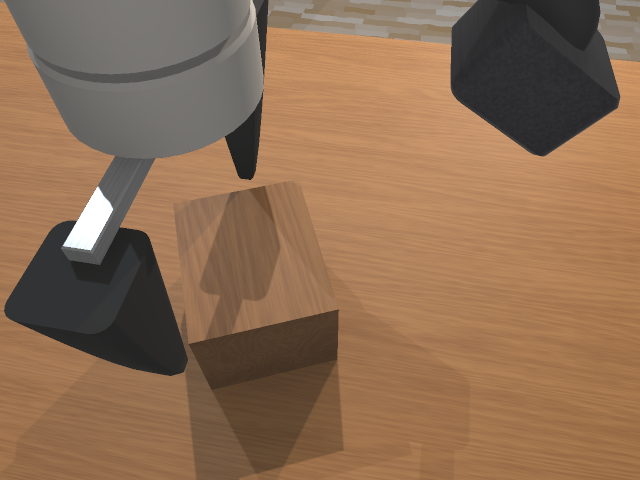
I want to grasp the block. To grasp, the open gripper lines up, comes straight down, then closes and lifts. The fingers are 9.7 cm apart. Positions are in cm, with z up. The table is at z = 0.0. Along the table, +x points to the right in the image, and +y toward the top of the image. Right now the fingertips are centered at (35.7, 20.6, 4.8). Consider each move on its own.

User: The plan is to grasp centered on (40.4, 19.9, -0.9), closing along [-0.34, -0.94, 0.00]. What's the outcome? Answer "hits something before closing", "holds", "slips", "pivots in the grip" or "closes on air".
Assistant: hits something before closing

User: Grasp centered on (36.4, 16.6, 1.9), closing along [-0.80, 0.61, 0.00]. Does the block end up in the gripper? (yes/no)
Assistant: no

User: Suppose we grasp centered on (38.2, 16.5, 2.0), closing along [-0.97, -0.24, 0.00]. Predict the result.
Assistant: It slips out as the fingers close.

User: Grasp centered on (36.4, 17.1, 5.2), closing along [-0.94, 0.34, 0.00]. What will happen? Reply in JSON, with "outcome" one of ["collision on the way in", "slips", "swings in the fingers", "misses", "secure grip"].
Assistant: {"outcome": "misses"}

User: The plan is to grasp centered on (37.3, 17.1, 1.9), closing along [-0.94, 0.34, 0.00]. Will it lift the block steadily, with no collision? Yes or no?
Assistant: No

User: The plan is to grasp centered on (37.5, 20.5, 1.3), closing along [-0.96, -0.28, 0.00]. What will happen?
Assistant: It's held firmly, and lifts cleanly.

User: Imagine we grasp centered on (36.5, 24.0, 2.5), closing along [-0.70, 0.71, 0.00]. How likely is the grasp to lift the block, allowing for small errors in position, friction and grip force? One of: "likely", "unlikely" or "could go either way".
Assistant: unlikely

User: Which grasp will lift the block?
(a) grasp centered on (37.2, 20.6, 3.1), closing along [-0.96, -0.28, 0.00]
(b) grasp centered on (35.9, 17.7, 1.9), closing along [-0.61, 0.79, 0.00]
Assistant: (a)

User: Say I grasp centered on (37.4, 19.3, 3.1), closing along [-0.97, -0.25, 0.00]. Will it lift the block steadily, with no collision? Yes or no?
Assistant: Yes

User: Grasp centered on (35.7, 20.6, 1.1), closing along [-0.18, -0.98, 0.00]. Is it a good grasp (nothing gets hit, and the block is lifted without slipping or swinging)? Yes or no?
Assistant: Yes
